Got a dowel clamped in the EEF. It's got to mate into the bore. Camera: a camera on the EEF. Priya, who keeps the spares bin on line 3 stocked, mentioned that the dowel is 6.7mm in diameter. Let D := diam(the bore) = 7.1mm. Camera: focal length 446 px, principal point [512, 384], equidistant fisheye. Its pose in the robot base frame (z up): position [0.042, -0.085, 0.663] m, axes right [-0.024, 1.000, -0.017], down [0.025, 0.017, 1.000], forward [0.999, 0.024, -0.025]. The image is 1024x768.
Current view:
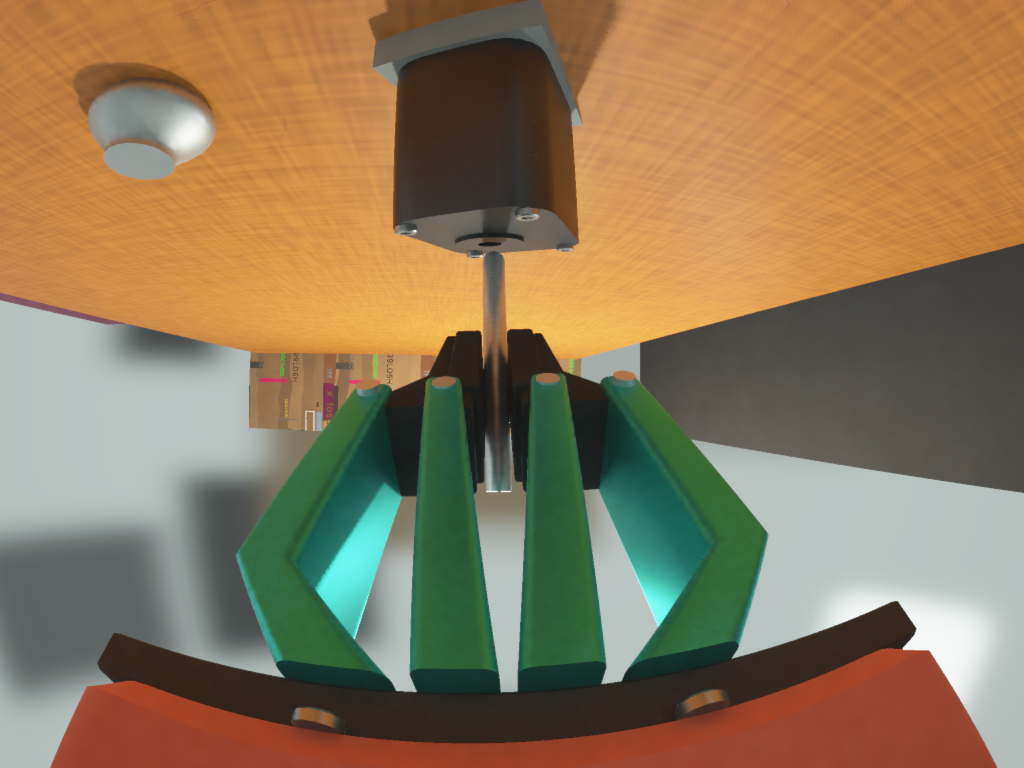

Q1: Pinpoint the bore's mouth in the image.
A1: [489, 244]
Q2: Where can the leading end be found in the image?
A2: [493, 252]
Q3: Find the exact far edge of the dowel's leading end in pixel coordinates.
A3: [493, 255]
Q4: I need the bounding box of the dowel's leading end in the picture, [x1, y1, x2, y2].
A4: [488, 250, 498, 255]
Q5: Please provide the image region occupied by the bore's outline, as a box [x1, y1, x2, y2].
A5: [477, 242, 501, 246]
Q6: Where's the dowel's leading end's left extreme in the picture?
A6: [488, 253]
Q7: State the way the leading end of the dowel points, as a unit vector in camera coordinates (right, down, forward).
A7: [-0.03, -0.97, 0.25]
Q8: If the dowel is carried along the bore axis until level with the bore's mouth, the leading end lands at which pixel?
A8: [493, 244]
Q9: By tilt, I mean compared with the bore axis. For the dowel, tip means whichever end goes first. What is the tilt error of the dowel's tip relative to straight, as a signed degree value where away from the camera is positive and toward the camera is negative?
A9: +21.8°
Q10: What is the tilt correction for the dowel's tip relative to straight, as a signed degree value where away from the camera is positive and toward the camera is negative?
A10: -21.8°
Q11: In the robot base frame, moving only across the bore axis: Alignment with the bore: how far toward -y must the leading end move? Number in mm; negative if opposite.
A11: 1.0
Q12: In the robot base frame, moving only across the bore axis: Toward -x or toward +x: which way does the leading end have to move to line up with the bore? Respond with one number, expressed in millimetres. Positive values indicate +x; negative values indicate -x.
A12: -0.9
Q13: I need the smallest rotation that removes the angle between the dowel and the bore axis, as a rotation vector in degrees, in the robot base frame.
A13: [0, 22, -1]
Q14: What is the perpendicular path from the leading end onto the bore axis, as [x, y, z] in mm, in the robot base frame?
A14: [-0.9, -1.0, 0.2]
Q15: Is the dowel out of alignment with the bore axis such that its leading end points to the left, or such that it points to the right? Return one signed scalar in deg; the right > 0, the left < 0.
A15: 0.6
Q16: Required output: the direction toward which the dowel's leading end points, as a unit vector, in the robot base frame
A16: [0.23, -0.04, -0.97]
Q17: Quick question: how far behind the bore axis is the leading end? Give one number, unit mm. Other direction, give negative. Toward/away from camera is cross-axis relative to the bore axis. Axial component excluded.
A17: 0.9
